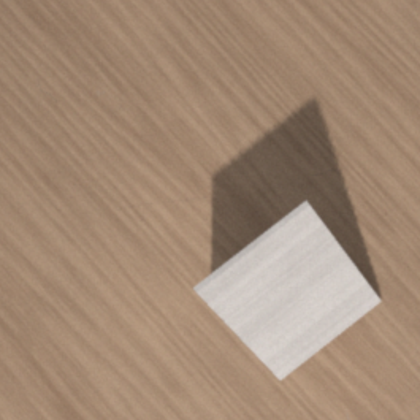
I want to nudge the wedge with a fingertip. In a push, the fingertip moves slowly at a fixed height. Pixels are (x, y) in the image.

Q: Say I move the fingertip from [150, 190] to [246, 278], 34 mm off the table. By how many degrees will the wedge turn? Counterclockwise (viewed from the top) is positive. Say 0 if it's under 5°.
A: 20
